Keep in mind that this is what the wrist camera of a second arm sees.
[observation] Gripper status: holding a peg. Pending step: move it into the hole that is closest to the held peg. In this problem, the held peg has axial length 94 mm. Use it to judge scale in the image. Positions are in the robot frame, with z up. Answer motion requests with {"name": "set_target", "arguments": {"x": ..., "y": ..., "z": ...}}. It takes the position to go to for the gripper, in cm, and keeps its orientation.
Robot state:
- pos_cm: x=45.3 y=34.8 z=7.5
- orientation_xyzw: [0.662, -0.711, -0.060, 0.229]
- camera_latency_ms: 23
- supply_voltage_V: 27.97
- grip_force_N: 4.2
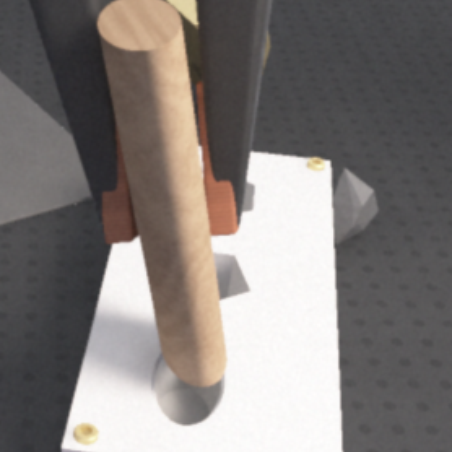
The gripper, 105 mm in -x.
{"name": "set_target", "arguments": {"x": 34.8, "y": 34.8, "z": 7.5}}
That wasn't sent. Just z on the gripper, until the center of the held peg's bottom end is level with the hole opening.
{"name": "set_target", "arguments": {"x": 45.3, "y": 34.8, "z": 6.9}}
